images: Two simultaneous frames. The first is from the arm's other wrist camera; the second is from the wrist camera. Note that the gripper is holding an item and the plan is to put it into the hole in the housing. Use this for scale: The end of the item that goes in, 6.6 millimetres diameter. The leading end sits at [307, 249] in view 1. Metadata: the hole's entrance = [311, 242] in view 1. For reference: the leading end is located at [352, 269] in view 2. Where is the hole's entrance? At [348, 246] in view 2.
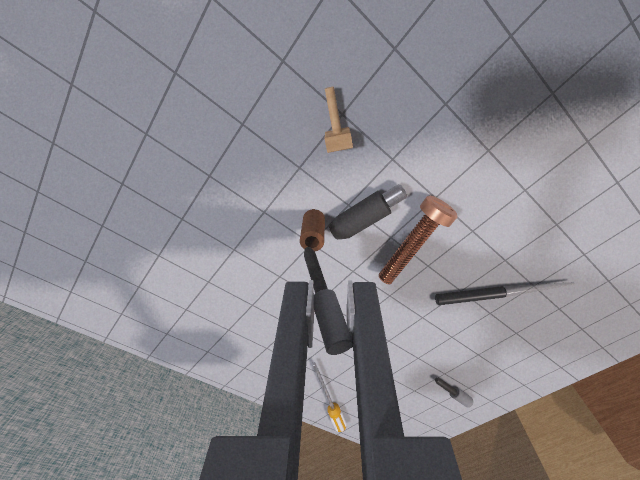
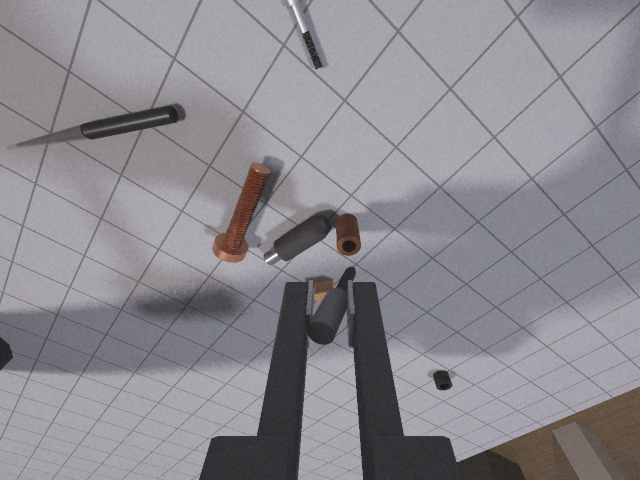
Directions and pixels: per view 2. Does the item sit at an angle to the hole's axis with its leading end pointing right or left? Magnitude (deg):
right, 15 degrees
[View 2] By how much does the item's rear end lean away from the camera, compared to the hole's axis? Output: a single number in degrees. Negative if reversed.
-14
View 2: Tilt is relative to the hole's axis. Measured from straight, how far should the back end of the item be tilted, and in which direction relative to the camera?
14°, away from the camera
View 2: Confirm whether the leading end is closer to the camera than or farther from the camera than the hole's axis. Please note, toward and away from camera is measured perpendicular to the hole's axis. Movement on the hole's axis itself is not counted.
farther
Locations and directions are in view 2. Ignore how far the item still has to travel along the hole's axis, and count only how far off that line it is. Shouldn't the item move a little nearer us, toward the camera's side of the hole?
Yes
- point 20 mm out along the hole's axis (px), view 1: [309, 262]
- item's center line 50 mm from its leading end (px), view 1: [334, 329]
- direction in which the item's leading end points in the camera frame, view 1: [-0.28, -0.68, 0.67]
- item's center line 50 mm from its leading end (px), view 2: [326, 320]
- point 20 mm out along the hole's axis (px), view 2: [350, 266]
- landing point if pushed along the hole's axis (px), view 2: [350, 253]
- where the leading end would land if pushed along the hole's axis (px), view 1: [309, 234]
